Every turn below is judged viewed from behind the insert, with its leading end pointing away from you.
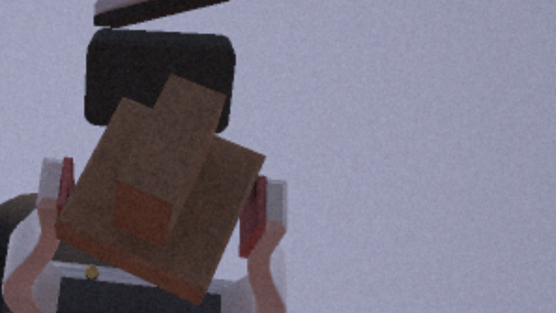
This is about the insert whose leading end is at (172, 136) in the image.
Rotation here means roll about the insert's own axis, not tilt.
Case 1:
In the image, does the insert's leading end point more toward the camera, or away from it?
Toward

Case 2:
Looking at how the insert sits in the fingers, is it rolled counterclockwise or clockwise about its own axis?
Counterclockwise

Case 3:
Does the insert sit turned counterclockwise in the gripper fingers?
Yes
